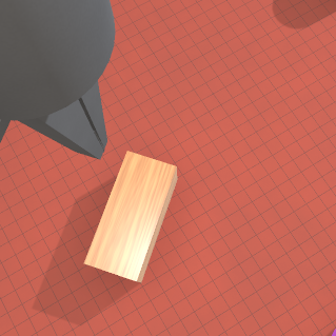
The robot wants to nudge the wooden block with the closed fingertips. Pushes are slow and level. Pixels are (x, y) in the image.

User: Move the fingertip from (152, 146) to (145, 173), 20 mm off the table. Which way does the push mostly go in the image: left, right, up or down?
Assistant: down

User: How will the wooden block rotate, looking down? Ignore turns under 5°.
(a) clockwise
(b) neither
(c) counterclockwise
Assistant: b
